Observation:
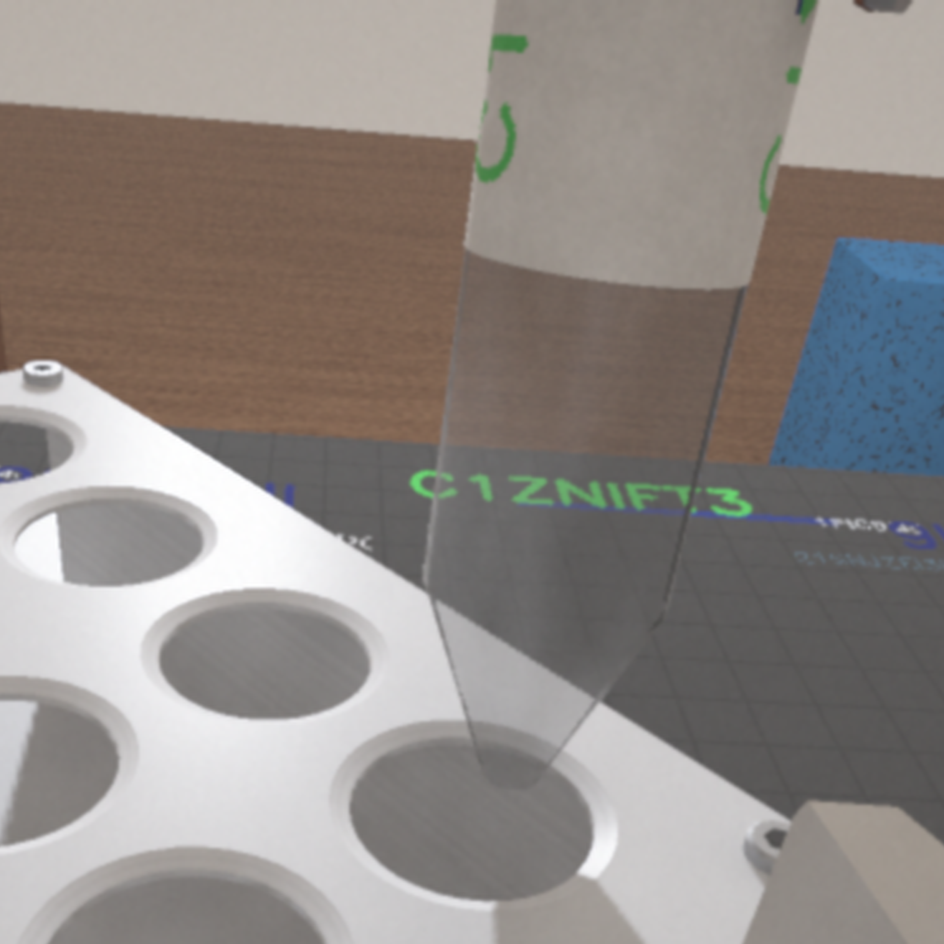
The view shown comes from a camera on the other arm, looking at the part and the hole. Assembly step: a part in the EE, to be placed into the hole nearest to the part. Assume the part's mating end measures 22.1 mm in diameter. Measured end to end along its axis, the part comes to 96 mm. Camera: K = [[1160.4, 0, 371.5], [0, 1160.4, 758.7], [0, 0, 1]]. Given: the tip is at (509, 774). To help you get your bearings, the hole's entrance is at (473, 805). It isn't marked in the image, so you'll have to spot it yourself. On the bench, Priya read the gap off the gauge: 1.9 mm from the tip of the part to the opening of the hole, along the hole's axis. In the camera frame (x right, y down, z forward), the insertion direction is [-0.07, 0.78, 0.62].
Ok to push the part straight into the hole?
No. Tilt the part's back end 8 degrees to the near side, pivoting on its tip. Move the part 3 mm left and 3 mm to the near side. Then push it straight in.
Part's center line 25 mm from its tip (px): (554, 534)
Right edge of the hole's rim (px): (596, 828)
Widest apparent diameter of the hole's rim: 248 px
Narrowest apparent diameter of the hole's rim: 160 px
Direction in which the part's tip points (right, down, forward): [-0.10, 0.85, 0.51]
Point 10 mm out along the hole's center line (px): (487, 724)
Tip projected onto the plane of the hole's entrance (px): (506, 789)
